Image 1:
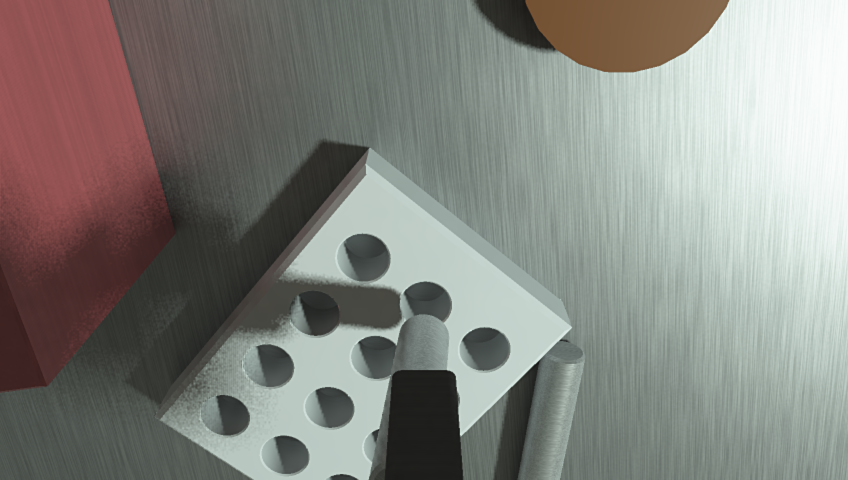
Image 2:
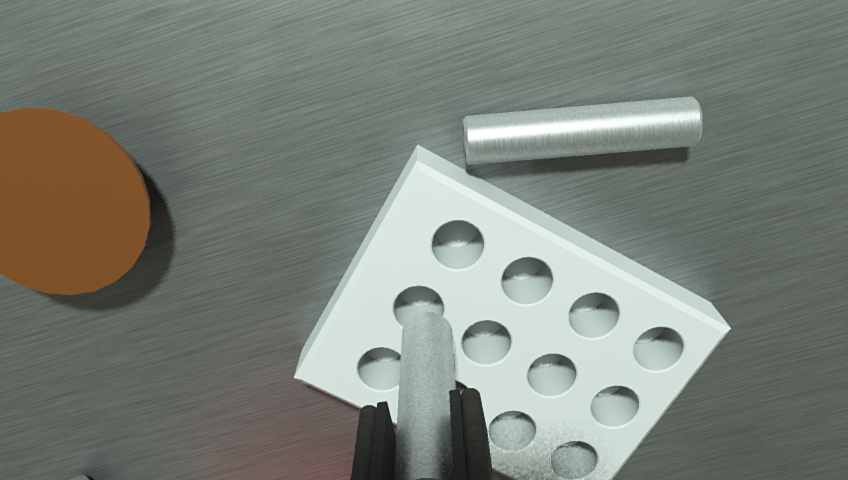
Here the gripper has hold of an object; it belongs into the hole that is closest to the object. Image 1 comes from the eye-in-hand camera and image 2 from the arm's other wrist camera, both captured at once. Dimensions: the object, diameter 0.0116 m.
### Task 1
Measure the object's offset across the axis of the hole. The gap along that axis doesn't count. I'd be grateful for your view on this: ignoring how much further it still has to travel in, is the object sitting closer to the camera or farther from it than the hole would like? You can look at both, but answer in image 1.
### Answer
farther
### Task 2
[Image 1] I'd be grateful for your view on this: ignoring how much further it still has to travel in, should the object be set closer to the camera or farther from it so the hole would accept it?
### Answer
closer
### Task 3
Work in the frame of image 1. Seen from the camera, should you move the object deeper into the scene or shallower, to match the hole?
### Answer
Shallower
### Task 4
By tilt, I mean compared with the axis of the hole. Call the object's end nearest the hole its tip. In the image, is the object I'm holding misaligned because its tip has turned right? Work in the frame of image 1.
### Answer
Yes
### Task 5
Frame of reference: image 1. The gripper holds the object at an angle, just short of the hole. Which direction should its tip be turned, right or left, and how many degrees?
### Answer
Left, 4 degrees
